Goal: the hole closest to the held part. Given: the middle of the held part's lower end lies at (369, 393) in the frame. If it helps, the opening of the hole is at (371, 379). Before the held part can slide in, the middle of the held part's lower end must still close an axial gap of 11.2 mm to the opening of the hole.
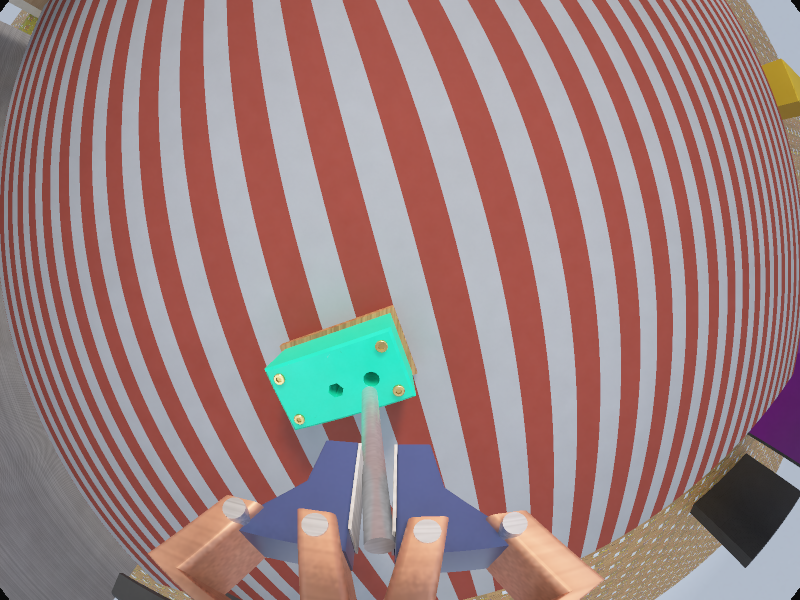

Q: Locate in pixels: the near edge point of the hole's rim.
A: (372, 372)
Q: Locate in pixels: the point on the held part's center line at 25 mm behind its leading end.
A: (371, 432)
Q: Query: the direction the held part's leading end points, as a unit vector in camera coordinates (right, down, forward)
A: [-0.11, -0.16, 0.98]
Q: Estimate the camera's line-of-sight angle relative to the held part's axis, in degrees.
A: 27
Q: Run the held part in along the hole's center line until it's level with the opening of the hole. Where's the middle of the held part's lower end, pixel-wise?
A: (371, 381)
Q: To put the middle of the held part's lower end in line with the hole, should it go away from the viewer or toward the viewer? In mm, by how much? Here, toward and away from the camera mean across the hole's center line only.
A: 0.6 mm toward
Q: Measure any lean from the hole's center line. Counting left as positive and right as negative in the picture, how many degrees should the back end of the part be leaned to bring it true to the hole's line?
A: 5°
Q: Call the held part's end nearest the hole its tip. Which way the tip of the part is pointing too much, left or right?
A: It points too much to the left.
